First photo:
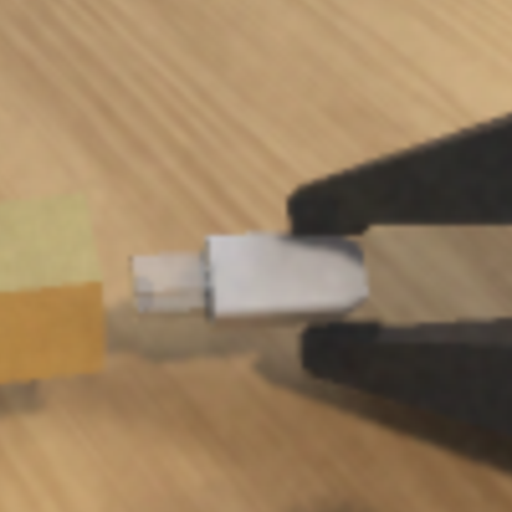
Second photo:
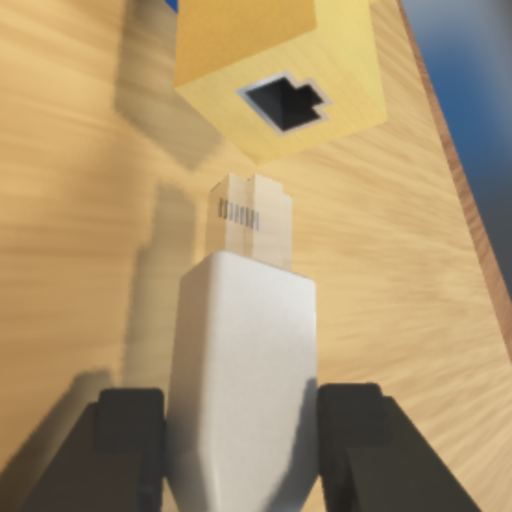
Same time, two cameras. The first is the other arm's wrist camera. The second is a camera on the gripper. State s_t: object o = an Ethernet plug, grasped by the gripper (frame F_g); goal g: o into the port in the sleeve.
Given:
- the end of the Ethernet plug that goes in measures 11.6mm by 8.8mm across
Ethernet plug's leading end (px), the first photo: (132, 289)
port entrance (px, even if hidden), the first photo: (95, 281)
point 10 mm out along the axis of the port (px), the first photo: (146, 275)
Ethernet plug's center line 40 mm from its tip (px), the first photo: (326, 277)
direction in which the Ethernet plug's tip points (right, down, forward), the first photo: [-1.00, 0.06, -0.03]
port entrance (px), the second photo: (283, 105)
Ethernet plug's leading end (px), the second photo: (250, 193)
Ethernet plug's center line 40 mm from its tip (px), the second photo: (240, 459)
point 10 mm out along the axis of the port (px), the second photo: (287, 158)
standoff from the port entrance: 8.3 mm
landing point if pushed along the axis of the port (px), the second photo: (249, 151)
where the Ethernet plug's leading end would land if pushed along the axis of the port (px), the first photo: (91, 293)
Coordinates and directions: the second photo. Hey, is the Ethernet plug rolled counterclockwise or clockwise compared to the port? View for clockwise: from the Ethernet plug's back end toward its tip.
counterclockwise
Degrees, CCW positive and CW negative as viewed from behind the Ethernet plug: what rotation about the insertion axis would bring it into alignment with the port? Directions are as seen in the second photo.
-27°
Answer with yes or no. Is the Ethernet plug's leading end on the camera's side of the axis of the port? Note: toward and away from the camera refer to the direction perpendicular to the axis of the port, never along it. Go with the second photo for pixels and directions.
no
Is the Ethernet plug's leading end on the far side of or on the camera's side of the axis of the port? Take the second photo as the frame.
far side
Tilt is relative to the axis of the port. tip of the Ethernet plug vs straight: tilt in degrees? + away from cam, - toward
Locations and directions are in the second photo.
+2°
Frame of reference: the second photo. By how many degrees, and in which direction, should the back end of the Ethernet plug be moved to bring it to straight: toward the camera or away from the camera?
2°, away from the camera
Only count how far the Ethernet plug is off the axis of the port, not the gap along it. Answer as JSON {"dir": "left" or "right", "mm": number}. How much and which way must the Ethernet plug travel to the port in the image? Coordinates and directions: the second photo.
{"dir": "right", "mm": 5.8}
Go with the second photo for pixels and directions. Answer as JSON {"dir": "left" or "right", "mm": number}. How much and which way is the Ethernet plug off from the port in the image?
{"dir": "left", "mm": 5.8}
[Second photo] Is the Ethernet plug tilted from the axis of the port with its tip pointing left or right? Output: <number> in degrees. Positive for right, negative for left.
+3
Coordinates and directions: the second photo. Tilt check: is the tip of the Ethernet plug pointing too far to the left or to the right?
right
